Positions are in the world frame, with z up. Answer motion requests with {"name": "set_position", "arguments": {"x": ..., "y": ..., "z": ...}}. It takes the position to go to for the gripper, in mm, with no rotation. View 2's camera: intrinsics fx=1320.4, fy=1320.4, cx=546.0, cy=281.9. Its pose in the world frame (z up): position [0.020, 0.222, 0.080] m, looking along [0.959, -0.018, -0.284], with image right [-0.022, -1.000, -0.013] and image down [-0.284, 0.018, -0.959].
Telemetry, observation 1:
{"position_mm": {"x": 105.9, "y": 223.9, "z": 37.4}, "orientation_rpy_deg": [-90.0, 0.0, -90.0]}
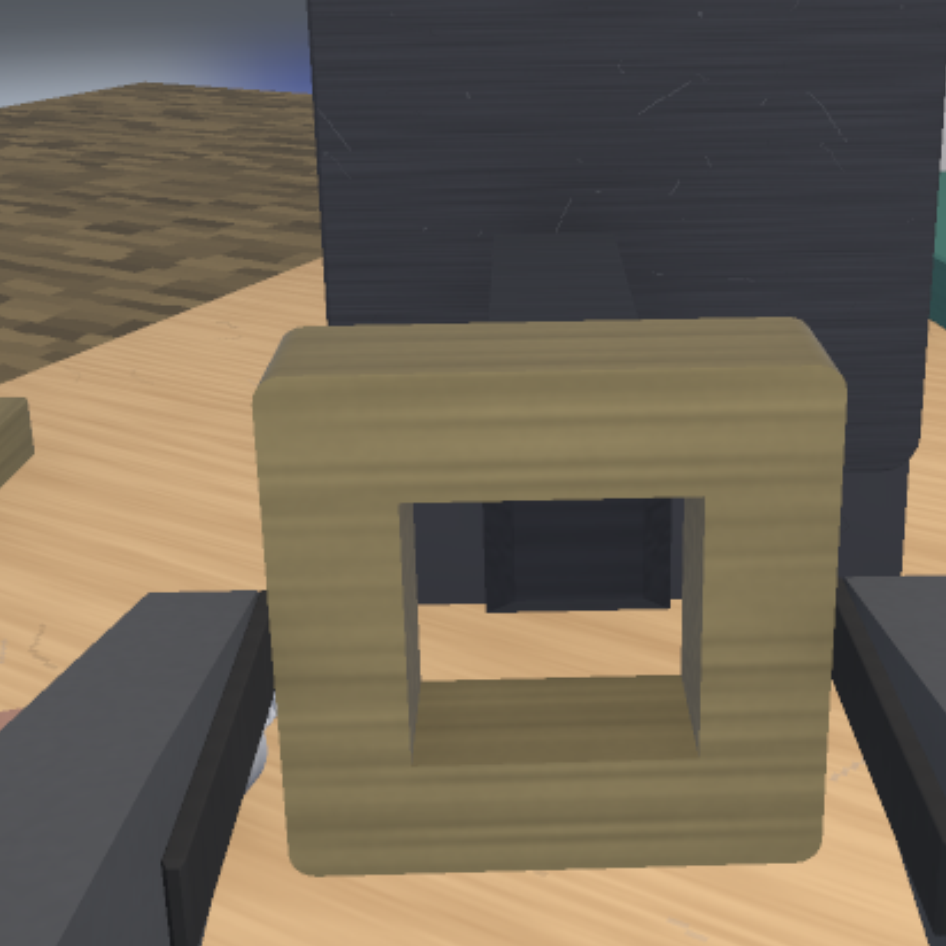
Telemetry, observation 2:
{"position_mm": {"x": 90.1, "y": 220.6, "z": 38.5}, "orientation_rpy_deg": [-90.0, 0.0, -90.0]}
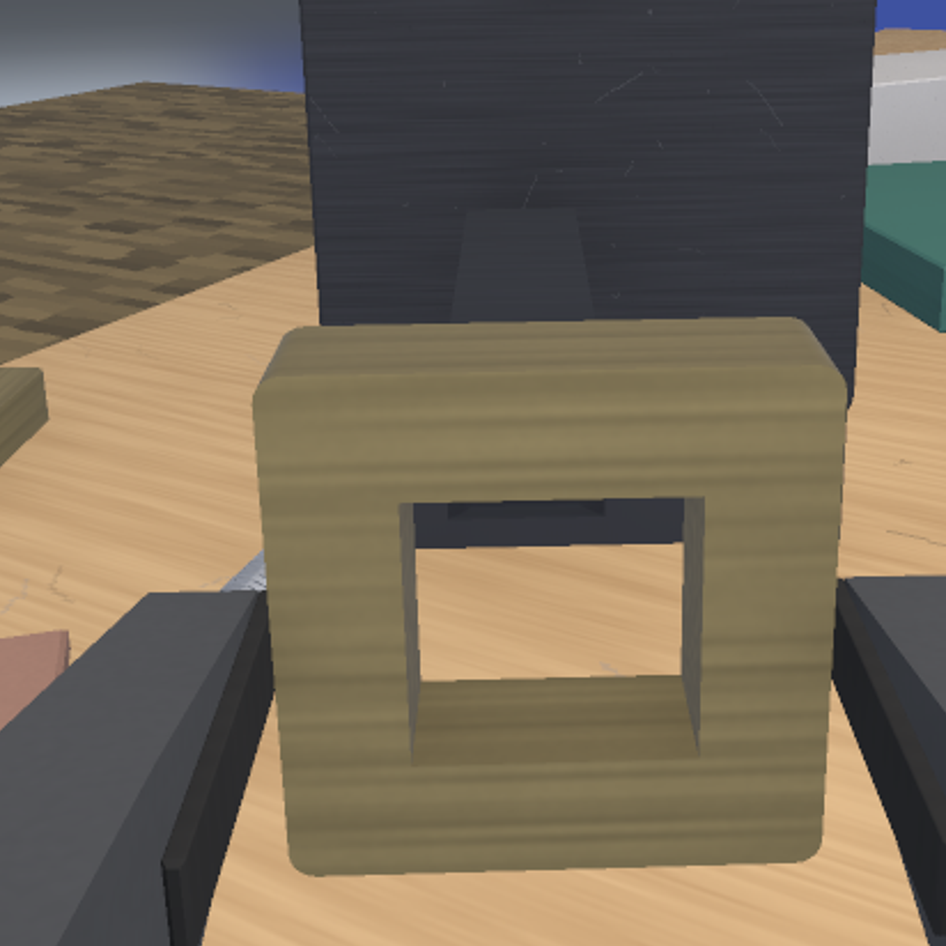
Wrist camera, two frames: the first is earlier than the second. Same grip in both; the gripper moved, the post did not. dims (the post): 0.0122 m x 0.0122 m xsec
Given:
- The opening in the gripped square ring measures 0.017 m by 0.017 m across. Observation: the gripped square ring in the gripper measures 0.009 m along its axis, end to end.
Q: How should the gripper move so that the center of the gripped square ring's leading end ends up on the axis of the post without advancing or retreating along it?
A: {"name": "set_position", "arguments": {"x": 90.1, "y": 222.0, "z": 38.6}}
